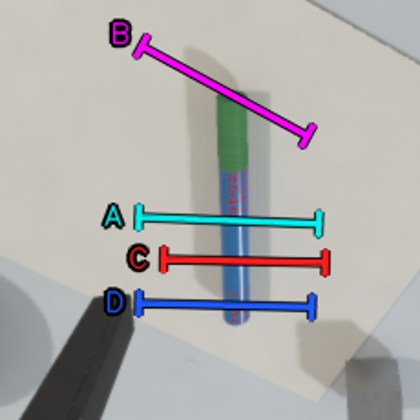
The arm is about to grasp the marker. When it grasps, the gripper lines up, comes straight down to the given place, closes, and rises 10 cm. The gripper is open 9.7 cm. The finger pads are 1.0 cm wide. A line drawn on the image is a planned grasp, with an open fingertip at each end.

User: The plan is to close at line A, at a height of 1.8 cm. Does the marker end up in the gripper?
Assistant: No
